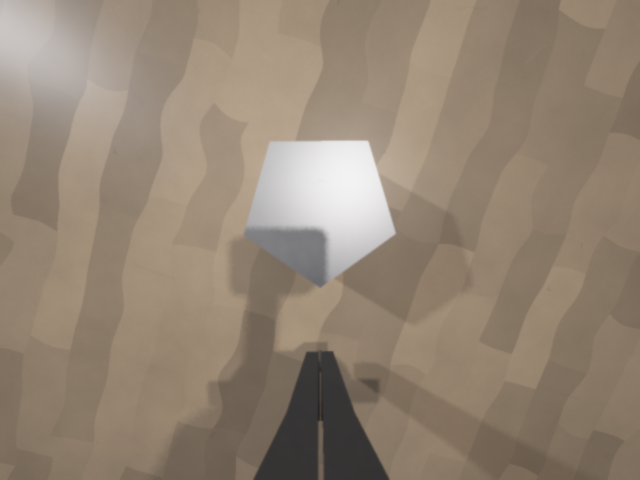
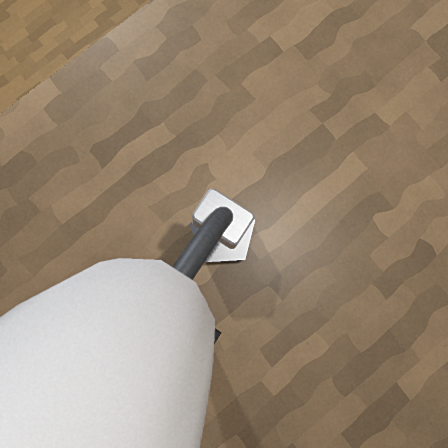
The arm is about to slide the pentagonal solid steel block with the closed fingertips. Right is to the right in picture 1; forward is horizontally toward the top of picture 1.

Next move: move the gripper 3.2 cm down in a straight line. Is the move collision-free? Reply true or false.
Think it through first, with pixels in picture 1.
Path of the gripper's tip: (319, 357) to (319, 328)
Height above the table: 1.6 cm to -1.6 cm
After 1.6 cm, a finger hits the table at (320, 334).
Answer: false
